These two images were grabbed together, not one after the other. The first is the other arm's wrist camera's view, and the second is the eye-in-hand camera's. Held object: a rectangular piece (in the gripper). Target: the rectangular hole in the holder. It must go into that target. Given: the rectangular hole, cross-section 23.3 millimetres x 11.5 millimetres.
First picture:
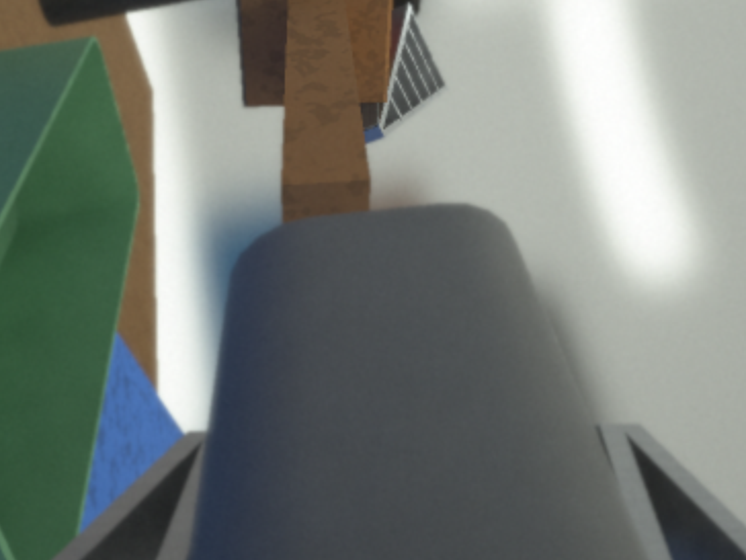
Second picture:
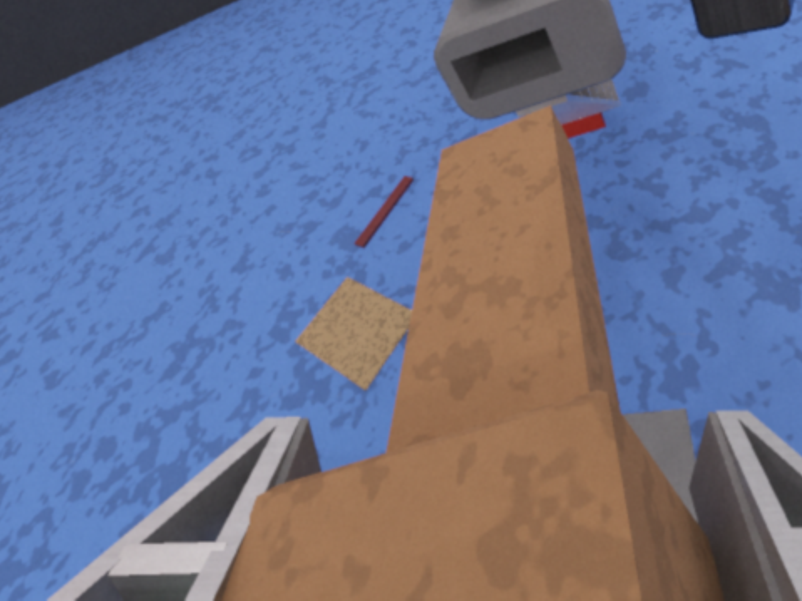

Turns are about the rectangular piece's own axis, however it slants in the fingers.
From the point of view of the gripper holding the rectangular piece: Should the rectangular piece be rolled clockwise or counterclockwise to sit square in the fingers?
Clockwise
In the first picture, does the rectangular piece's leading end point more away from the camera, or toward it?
Toward
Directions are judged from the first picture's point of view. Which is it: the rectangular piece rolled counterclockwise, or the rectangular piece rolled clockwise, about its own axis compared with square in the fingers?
Clockwise
